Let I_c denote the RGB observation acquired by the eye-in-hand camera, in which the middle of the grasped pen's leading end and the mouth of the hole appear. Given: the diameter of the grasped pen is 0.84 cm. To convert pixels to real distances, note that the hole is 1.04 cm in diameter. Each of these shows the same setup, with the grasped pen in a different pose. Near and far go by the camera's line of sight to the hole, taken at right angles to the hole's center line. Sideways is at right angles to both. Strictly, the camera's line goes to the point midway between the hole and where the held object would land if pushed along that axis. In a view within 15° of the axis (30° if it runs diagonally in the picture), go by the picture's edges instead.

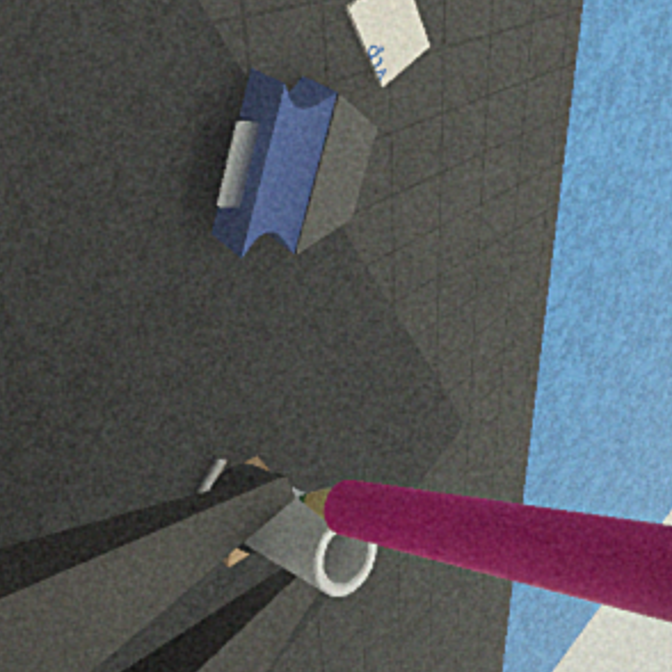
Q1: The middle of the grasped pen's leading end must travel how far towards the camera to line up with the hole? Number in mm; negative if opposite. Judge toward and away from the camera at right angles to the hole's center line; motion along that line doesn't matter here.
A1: -17.1
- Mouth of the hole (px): (347, 555)
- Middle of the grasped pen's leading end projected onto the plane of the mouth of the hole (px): (295, 495)

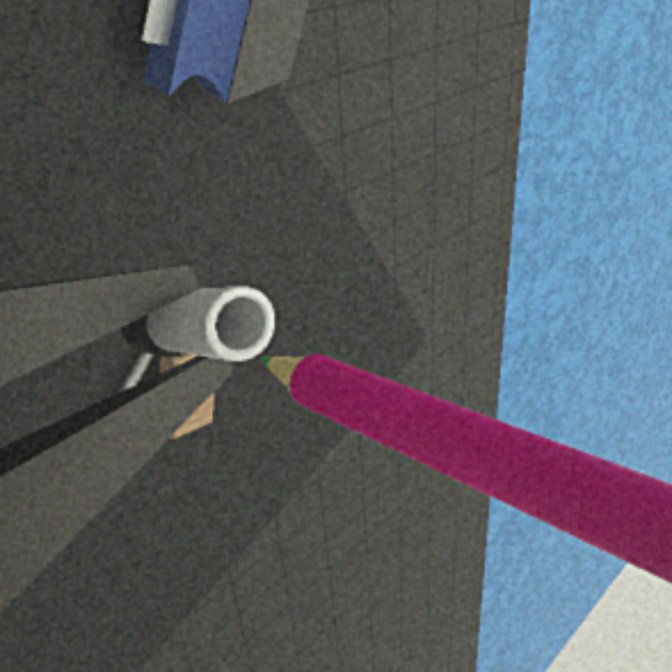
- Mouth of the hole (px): (241, 323)
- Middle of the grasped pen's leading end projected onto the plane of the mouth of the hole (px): (239, 355)

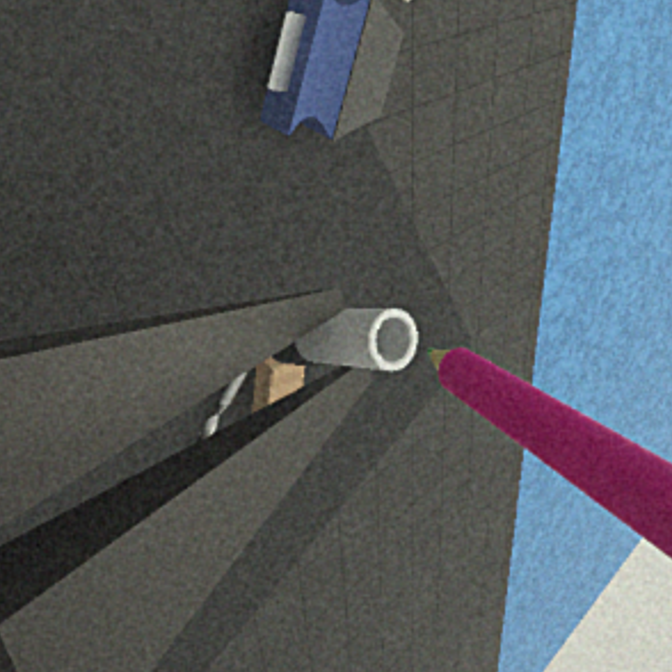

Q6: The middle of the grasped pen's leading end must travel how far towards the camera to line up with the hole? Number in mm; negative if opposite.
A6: -3.4
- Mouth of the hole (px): (394, 339)
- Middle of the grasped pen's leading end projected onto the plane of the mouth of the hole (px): (382, 347)

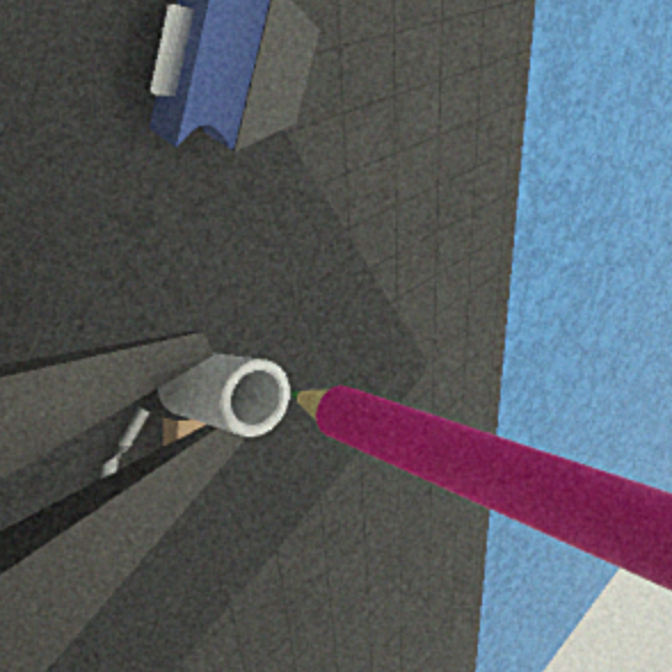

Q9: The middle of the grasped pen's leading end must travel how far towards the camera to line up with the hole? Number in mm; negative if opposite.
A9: 2.6
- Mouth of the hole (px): (257, 397)
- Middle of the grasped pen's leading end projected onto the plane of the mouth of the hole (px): (271, 389)

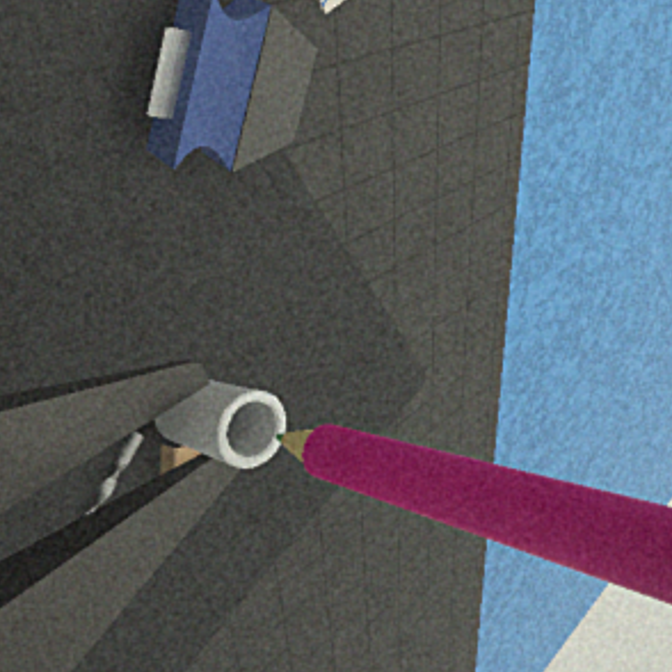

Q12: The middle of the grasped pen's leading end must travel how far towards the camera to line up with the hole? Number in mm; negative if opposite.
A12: 0.0
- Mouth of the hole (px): (253, 429)
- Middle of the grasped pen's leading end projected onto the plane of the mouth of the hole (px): (253, 429)

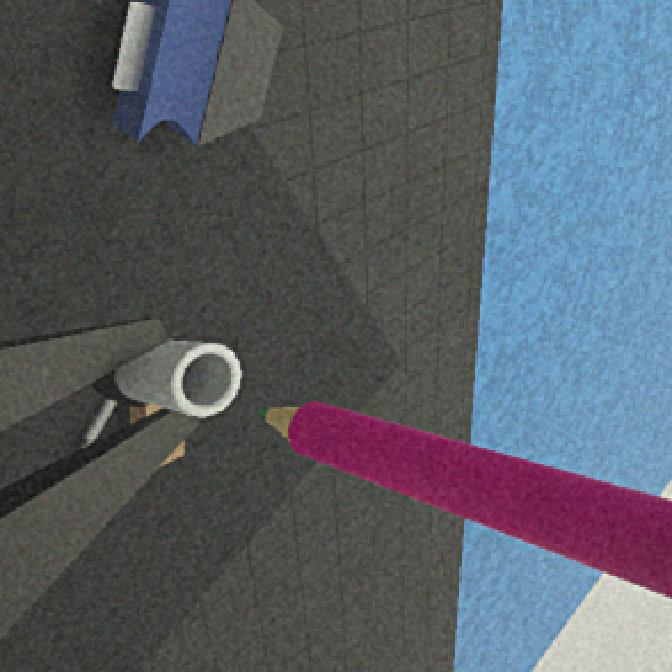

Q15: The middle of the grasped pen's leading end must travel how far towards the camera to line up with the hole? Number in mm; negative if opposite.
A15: 3.1
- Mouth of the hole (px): (208, 379)
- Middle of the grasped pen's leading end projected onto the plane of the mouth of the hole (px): (216, 401)

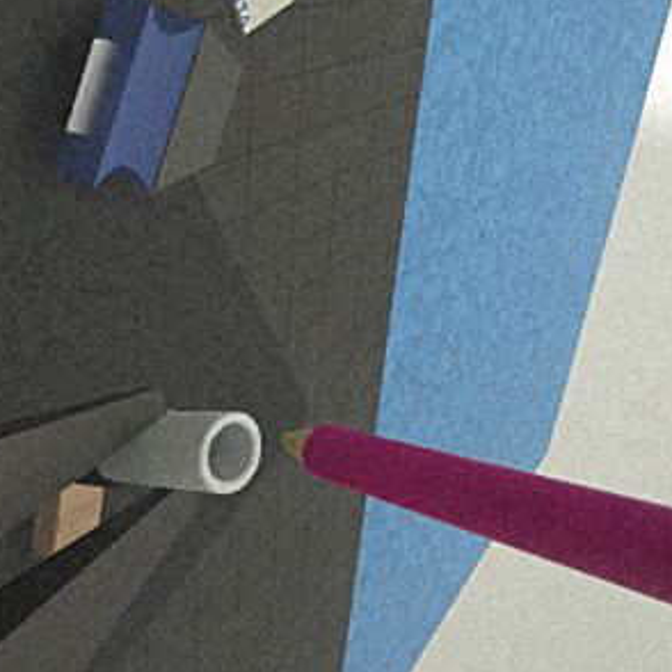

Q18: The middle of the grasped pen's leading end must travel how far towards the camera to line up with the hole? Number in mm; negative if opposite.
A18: 1.4
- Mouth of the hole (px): (232, 452)
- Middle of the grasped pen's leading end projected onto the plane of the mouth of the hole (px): (241, 434)
